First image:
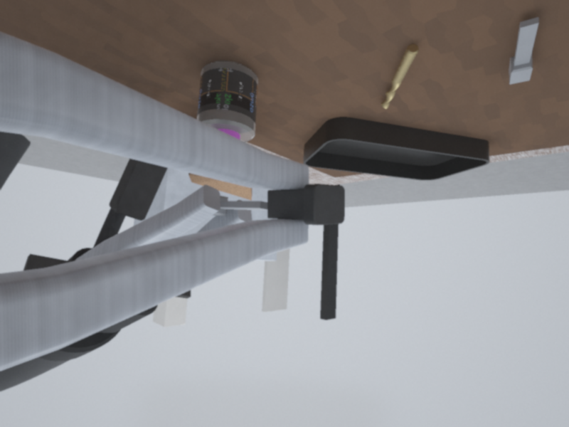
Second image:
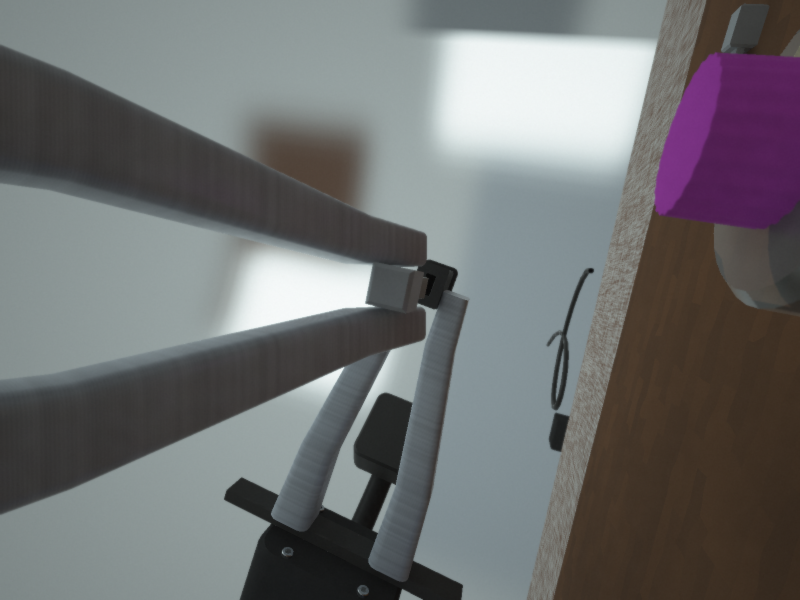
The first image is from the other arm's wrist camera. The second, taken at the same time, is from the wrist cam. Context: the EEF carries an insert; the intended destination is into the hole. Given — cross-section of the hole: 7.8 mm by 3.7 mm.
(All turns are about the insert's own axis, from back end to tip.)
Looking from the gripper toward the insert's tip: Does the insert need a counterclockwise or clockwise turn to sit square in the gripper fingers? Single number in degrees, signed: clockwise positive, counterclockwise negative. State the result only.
-11
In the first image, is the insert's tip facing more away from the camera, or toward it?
toward
